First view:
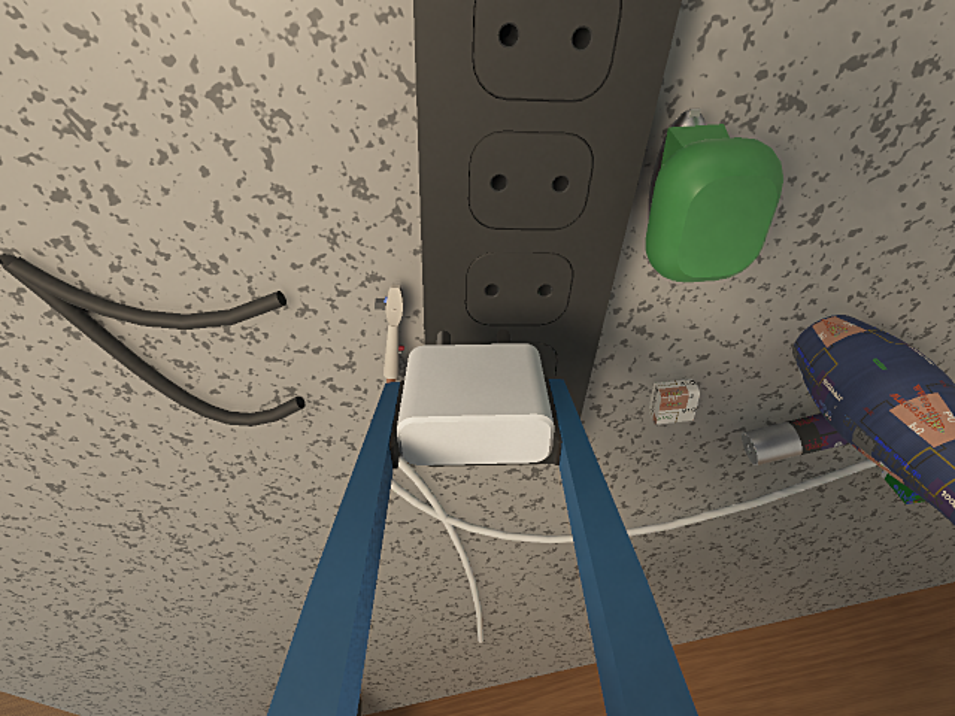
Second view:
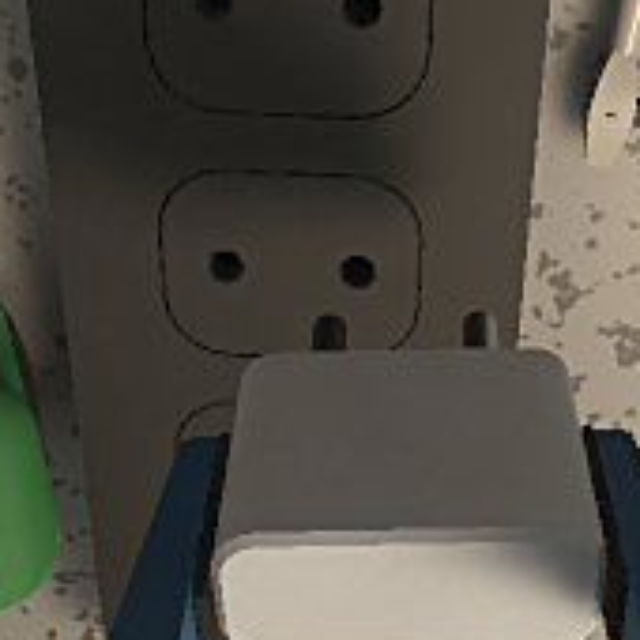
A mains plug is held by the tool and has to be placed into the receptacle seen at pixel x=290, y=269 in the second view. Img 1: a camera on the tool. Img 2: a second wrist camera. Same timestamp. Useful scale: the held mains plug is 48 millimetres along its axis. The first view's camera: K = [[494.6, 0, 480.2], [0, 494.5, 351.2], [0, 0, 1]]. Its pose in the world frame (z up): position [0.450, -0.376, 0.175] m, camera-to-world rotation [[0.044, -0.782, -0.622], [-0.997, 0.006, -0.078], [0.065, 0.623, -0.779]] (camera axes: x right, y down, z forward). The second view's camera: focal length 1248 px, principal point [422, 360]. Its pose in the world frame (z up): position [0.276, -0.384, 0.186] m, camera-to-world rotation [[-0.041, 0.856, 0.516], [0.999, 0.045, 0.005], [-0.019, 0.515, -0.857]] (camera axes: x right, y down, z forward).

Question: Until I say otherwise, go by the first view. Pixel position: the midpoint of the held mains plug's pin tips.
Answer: [473, 334]

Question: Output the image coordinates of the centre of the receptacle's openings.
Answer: [518, 290]

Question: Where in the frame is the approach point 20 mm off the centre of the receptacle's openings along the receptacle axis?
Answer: [526, 323]

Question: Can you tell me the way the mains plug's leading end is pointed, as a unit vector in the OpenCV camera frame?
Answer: [-0.02, -0.57, 0.82]

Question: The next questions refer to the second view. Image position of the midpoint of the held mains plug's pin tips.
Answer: [404, 324]

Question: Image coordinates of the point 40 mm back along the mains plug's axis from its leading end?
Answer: [409, 540]

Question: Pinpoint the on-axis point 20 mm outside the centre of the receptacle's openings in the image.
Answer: [274, 339]

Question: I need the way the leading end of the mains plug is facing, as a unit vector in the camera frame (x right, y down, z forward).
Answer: [-0.02, -0.57, 0.82]

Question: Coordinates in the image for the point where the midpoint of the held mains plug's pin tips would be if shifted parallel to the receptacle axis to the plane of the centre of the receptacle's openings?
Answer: [409, 252]

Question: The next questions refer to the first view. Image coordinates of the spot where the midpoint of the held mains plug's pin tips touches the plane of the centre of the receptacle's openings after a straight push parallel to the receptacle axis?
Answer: [470, 299]

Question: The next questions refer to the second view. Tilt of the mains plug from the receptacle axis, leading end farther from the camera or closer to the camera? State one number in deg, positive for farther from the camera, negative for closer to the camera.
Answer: -3

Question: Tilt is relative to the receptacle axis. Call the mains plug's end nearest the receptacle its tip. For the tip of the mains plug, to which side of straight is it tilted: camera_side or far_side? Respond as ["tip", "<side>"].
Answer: ["tip", "camera_side"]

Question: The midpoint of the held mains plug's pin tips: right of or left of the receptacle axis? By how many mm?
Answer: right, 16.3 mm

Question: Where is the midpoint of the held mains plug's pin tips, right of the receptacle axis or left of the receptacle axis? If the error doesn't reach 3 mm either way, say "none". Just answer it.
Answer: right

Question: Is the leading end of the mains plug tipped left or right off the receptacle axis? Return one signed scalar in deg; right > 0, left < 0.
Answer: -3

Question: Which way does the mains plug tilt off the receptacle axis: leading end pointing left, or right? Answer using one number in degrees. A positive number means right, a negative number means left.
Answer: -3

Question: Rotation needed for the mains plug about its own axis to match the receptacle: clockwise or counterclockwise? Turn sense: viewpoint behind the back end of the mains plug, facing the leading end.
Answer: clockwise

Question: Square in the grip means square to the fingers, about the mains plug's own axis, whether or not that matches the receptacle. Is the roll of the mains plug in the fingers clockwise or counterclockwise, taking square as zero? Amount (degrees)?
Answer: 0 degrees

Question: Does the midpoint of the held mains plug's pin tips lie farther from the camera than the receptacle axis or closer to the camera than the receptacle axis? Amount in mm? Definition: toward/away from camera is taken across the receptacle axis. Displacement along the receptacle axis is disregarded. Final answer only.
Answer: closer, 5.7 mm
